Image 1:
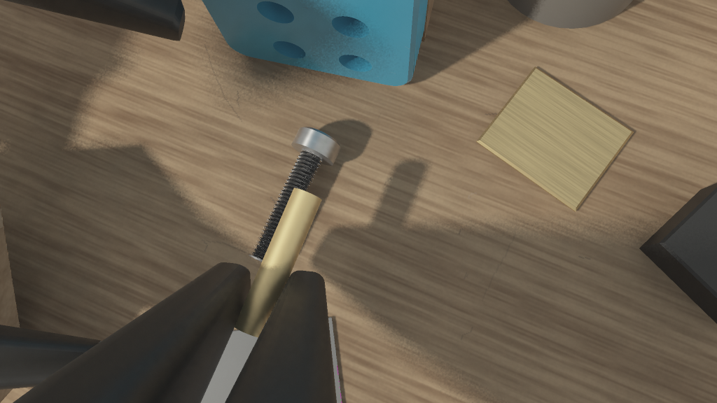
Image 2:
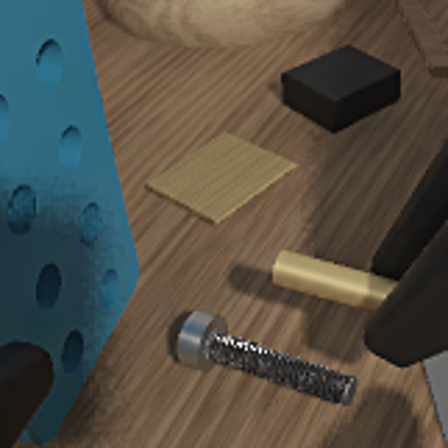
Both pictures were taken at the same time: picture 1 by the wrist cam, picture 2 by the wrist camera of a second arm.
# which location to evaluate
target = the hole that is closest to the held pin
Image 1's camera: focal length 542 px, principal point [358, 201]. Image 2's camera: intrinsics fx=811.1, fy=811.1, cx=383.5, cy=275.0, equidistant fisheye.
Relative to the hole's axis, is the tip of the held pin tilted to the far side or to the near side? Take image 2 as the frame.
far side

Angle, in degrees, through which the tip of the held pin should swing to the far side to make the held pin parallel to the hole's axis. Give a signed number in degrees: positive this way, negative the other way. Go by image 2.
-5.0
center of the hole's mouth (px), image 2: [90, 224]
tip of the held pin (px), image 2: [280, 267]

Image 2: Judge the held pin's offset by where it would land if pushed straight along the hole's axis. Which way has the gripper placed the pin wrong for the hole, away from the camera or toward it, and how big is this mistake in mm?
Away from the camera, 2.3 mm.
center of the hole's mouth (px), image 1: [350, 27]
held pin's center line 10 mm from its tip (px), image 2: [332, 282]
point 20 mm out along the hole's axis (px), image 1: [327, 112]
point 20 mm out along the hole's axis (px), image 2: [187, 238]
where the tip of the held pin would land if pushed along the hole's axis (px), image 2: [94, 239]
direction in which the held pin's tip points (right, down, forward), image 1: [0.38, -0.91, 0.15]

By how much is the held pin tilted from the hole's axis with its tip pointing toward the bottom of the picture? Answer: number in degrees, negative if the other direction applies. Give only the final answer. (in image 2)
-6.9

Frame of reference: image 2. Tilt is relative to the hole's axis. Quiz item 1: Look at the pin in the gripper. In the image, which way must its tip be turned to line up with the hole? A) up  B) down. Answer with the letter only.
B
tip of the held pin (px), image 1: [307, 194]
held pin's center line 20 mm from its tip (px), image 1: [269, 283]
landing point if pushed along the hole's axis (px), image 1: [350, 35]
